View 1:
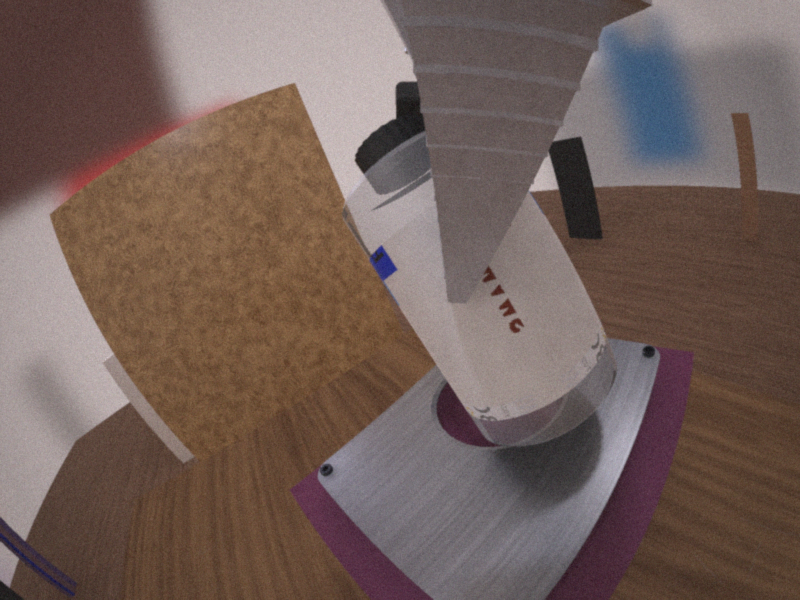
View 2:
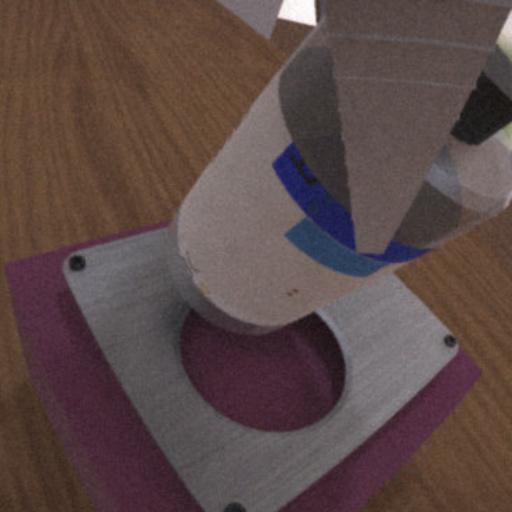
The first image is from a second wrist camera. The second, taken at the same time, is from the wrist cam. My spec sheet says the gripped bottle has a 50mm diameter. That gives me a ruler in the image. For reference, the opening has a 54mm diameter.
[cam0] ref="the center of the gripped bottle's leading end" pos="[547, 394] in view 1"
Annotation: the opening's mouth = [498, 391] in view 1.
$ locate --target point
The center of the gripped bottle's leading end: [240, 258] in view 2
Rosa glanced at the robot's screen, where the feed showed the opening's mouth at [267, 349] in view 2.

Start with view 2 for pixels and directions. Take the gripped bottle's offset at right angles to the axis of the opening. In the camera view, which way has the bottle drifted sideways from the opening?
To the left

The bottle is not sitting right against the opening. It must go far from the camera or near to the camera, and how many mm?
Near to the camera, by 18.3 mm.

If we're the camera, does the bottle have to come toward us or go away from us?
toward us

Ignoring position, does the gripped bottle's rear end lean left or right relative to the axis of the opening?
Right

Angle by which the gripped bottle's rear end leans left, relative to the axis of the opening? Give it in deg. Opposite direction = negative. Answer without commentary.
-17

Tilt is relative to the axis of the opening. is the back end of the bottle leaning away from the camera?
no

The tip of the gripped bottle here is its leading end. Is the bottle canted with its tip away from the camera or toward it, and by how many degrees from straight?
Tip away from the camera, 14°
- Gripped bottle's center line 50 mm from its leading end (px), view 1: [472, 261]
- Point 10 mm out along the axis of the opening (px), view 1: [493, 373]
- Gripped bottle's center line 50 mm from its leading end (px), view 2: [336, 176]
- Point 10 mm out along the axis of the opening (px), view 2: [278, 331]
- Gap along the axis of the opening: 12.6 mm
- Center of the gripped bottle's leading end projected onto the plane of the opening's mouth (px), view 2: [230, 284]
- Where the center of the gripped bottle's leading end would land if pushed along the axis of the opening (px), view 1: [550, 418]
